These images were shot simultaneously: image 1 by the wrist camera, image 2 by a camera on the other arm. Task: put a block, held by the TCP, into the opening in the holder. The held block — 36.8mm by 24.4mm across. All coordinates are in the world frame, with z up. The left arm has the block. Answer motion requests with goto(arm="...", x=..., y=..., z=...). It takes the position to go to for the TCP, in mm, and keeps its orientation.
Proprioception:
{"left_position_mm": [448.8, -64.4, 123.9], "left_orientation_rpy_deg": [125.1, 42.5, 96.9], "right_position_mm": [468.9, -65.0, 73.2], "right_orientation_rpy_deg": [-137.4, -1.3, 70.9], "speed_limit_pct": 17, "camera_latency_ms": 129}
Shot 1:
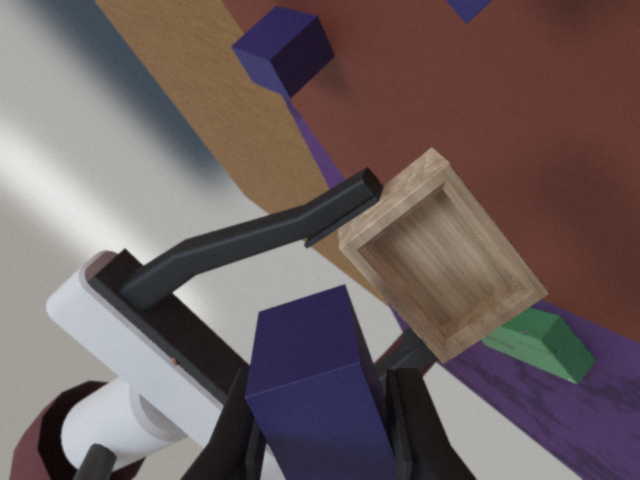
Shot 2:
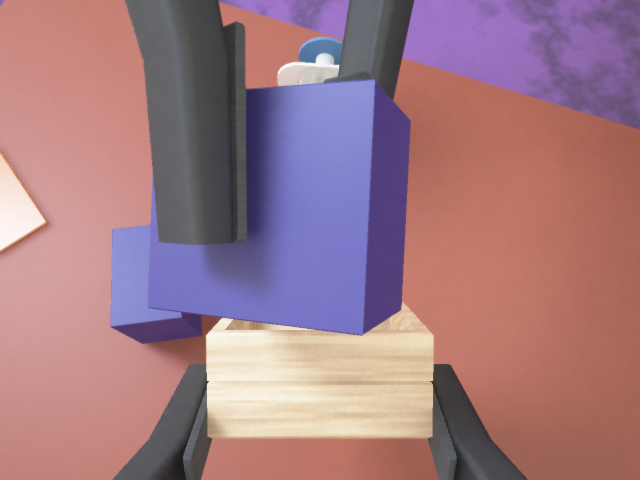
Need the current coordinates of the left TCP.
[448.8, -64.4, 123.9]
